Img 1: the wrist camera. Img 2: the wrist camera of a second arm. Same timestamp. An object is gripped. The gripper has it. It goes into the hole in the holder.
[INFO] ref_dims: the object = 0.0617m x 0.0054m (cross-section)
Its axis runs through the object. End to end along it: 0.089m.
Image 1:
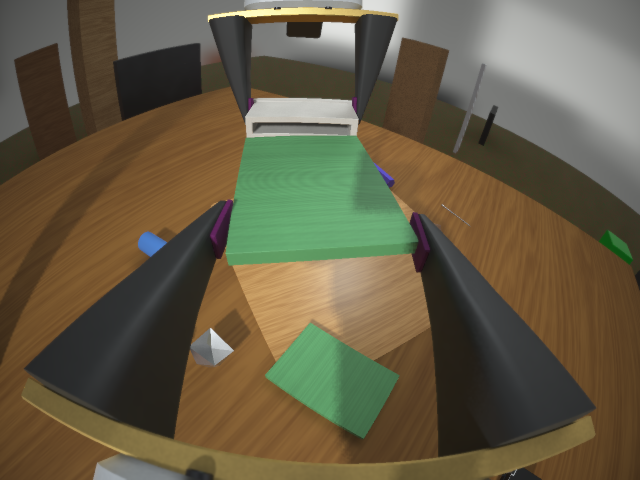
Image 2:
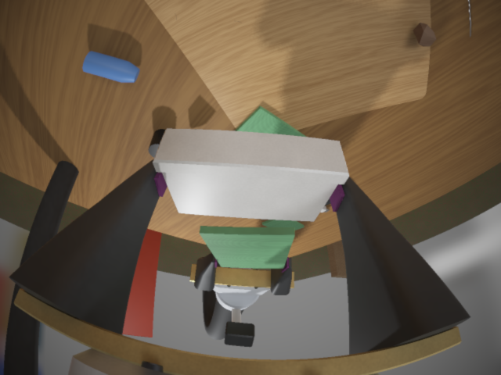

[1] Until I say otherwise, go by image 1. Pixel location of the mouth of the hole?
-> (301, 128)
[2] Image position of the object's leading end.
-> (301, 139)
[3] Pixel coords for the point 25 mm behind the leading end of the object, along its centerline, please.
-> (306, 159)
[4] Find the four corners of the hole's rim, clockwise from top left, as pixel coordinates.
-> (252, 123), (351, 125), (350, 135), (252, 133)
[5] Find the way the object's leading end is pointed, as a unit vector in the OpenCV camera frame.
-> [-0.14, -0.67, 0.73]
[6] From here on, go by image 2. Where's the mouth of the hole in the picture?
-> (247, 205)
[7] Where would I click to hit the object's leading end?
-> (246, 230)
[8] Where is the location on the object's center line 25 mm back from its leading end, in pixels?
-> (248, 244)
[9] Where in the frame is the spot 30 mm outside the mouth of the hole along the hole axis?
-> (245, 227)
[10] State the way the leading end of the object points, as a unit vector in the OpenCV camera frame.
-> [-0.05, -0.56, -0.83]
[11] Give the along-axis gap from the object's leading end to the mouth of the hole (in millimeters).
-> 27.5 mm
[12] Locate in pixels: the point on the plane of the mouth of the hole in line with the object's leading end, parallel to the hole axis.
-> (248, 210)
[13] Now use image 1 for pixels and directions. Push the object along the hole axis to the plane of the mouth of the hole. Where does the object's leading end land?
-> (302, 123)
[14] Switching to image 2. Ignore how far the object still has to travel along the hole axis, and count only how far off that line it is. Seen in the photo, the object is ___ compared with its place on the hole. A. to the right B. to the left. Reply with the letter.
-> A
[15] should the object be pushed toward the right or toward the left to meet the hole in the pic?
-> toward the left
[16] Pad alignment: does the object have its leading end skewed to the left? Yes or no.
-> yes
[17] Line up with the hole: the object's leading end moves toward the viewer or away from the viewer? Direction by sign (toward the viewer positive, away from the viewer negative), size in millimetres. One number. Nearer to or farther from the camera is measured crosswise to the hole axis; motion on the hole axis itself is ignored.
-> -3.2
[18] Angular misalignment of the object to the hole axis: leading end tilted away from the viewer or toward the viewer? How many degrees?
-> toward, 1 deg
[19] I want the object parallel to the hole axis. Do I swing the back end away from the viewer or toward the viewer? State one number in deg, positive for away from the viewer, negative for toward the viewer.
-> -1
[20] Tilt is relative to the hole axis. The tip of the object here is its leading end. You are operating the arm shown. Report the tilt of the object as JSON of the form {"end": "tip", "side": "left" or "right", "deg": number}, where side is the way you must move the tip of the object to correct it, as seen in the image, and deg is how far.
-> {"end": "tip", "side": "right", "deg": 6}
